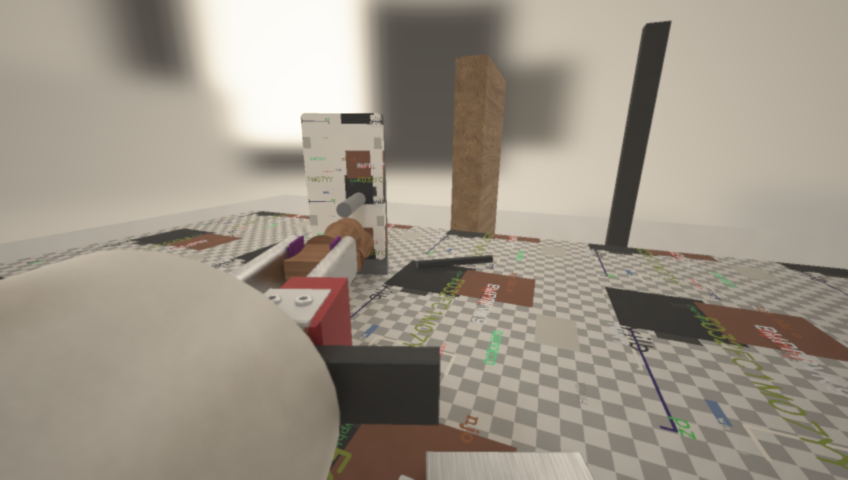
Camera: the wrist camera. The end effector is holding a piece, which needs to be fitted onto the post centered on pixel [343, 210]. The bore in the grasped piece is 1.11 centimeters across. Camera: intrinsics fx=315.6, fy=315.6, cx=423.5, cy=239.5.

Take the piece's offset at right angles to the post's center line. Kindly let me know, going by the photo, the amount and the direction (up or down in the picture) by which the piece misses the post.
Down, 12.9 mm
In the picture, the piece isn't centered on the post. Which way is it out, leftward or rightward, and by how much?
Rightward, 5.0 mm
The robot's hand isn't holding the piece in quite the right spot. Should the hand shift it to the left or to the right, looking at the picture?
It should shift it to the left.
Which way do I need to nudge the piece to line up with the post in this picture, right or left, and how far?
Left, 5.0 mm
